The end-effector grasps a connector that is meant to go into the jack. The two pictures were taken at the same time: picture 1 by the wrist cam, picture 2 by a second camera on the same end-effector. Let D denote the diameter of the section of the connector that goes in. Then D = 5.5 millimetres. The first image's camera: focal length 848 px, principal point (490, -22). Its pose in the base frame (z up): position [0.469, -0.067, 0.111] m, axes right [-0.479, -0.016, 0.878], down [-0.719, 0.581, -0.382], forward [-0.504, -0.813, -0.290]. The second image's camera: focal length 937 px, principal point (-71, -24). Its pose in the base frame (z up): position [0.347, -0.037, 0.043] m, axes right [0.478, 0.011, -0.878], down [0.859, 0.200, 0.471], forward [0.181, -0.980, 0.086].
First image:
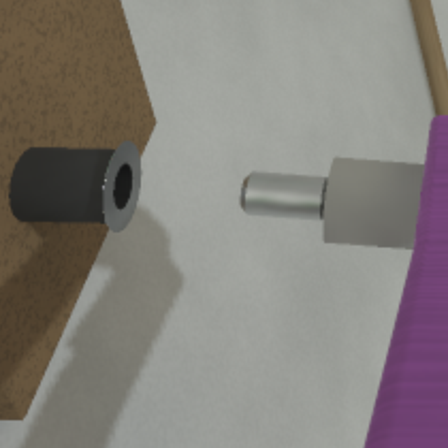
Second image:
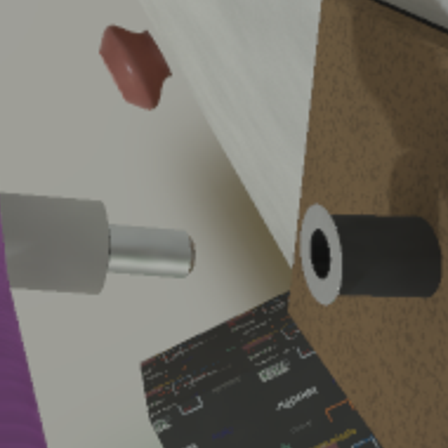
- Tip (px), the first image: (244, 192)
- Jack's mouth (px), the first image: (122, 186)
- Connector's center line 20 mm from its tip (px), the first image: (400, 204)
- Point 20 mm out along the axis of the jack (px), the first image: (278, 189)
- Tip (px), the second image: (190, 254)
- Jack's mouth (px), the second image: (320, 254)
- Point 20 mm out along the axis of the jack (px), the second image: (152, 249)
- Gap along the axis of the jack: 0.0157 m
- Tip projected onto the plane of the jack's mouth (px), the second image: (322, 257)
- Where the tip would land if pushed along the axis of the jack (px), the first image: (120, 189)
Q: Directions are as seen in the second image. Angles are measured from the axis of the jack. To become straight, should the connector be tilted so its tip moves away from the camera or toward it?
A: It should be tilted so its tip moves toward the camera.
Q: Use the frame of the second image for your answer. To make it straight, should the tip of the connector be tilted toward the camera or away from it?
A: The tip should be tilted 2.5° toward the camera.
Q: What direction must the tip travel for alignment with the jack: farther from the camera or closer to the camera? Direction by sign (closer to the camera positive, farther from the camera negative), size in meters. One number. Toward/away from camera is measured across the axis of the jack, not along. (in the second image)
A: -0.0005
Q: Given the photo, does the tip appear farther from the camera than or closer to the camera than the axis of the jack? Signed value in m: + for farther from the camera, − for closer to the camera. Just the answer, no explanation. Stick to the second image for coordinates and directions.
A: -0.0005
